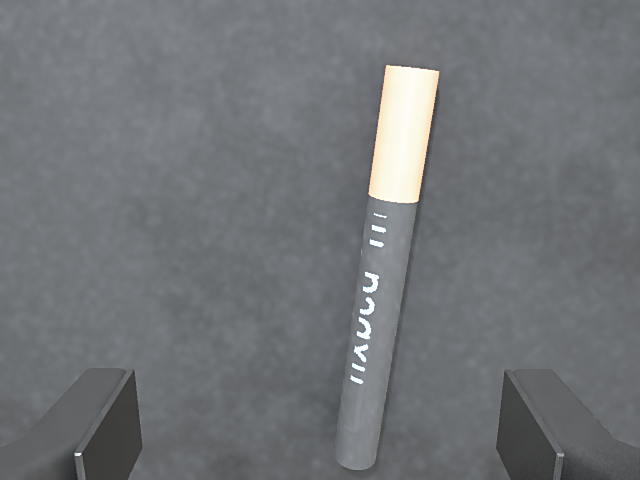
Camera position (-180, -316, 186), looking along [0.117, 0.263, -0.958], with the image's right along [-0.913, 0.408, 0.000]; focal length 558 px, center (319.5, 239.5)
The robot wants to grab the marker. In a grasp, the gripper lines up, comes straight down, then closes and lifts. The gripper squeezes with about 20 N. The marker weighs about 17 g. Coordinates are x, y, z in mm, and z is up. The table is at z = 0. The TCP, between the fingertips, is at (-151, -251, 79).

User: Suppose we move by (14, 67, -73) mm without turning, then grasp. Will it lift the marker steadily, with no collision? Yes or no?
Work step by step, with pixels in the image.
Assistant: Open fingertips: (253, 452) and (462, 452)
Their height above the table: 7 mm
Way in: clear.
The fingers overlap it by 9 mm from their tips.
Width at the pads: 16 mm
Once gripped, the pads press on it head-on.
Weight: about 17 g
Center of mass: (380, 281), 67 mm horizontally from the middle of where it's gripped
The pads can hold that.
Answer: Yes

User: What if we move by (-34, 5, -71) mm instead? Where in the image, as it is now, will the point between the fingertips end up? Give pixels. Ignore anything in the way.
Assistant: (418, 261)

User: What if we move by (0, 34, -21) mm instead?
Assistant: (371, 465)

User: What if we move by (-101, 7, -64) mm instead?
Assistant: (624, 193)

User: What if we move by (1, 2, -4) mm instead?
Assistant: (319, 406)

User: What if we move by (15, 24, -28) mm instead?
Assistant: (306, 438)

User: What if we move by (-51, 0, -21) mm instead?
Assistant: (509, 284)

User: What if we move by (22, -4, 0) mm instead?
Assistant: (220, 429)
